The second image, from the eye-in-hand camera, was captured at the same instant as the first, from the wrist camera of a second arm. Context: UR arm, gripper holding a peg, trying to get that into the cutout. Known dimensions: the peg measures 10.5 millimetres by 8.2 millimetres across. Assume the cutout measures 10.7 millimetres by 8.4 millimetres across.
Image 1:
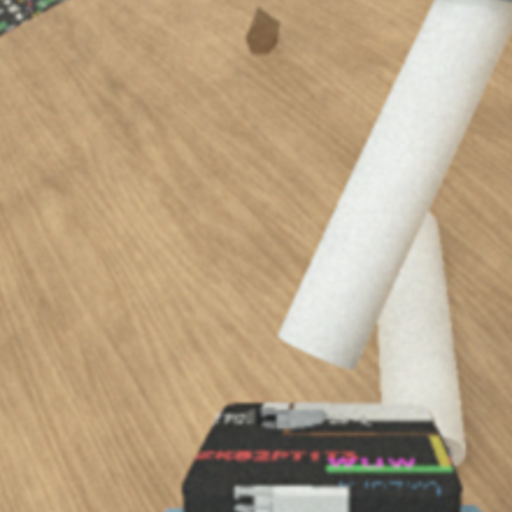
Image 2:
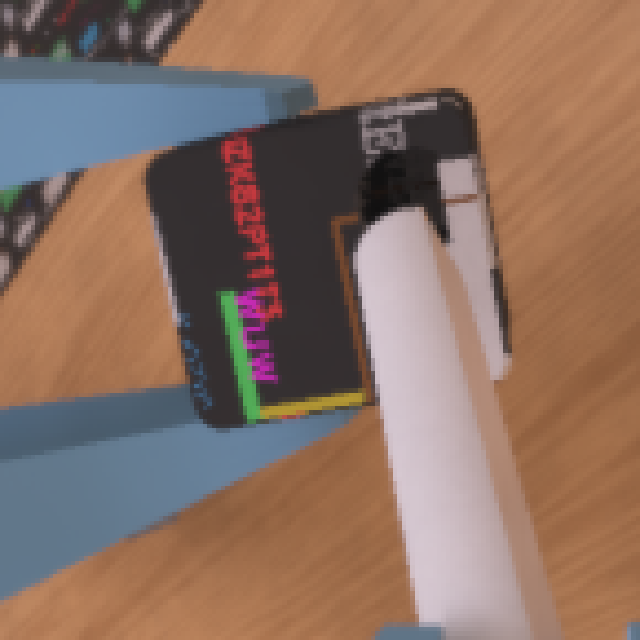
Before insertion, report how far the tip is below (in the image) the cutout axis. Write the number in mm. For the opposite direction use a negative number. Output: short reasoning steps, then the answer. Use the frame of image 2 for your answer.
Tip at (413, 258), cutout at (411, 202)
Gap along the axis ≈ 8.2 mm
Pushed straight in, it lands at (418, 242)
Its miss has a component of 39.9 px down in the image
Scale that way ≈ 10.36 px/mm
Offset = 39.9 / 10.36 = 3.9 mm
Answer: 3.9
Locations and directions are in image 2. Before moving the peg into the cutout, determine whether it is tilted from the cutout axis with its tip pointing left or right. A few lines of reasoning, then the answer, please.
Tip at (413, 258)
30 mm back along its center line: (465, 479)
If it were straight, that would be at (389, 335)
The difference has a component of 73.4 px right
At about 13.94 px/mm, that's 73.4 / 13.94 = 5.3 mm
Its rear end leans asin(5.3 / 30) = 10° that way, so its tip points left
Answer: Left
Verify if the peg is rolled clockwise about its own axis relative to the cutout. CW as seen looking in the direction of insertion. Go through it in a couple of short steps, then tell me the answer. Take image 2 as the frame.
Across its tip, its midline runs from (373, 278) to (454, 238)
Matched to the cutout, that would run from (368, 267) to (458, 248)
So it's rolled about 17° counterclockwise
Answer: No
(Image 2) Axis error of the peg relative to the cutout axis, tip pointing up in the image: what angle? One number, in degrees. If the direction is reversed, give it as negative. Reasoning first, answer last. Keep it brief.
Tip at (413, 258)
30 mm back along its center line: (465, 479)
If it were straight, that would be at (389, 335)
The difference has a component of 154.5 px down in the image
At about 13.39 px/mm, that's 154.5 / 13.39 = 11.5 mm
Its rear end leans asin(11.5 / 30) = 23° that way, so its tip points up in the image
Answer: 23
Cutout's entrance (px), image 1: (285, 415)
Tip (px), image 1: (316, 352)
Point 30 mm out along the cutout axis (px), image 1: (284, 177)
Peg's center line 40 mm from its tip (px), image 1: (447, 69)
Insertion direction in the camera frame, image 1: [0.00, 0.95, 0.31]
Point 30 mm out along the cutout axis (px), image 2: (388, 259)
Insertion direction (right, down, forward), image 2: [0.02, -0.33, 0.94]
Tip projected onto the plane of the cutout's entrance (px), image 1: (316, 416)
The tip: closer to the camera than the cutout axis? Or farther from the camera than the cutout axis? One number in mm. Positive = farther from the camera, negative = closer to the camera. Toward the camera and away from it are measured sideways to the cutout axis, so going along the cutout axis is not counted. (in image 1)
-0.3
